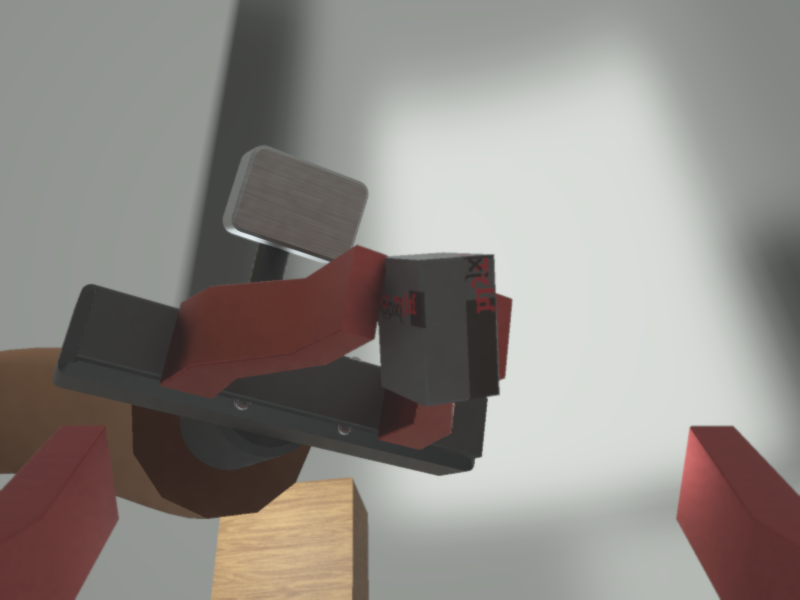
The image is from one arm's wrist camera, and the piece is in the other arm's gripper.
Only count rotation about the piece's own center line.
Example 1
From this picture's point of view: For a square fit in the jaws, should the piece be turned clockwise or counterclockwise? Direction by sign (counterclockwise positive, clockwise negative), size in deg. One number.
-21.6

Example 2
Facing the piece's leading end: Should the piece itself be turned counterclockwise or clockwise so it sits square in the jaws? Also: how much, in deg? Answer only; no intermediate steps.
Clockwise, 21.6 deg

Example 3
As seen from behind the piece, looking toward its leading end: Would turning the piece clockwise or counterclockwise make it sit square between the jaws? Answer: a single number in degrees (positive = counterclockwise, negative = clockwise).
21.6

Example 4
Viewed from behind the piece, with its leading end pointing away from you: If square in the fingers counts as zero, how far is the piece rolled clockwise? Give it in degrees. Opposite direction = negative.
21.6
